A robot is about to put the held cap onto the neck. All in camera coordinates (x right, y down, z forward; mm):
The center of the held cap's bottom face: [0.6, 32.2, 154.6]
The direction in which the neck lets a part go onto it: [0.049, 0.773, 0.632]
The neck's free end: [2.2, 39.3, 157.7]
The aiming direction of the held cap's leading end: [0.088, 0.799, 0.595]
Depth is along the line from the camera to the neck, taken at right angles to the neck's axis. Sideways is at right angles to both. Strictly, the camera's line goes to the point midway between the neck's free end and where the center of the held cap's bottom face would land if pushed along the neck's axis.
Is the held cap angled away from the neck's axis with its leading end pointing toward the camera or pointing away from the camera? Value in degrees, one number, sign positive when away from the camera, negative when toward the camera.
-3
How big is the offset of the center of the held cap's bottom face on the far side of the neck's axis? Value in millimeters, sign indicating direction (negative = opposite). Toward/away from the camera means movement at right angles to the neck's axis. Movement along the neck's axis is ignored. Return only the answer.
2
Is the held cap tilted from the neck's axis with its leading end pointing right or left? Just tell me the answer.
Right
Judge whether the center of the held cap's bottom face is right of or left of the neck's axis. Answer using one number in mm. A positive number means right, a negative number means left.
-1
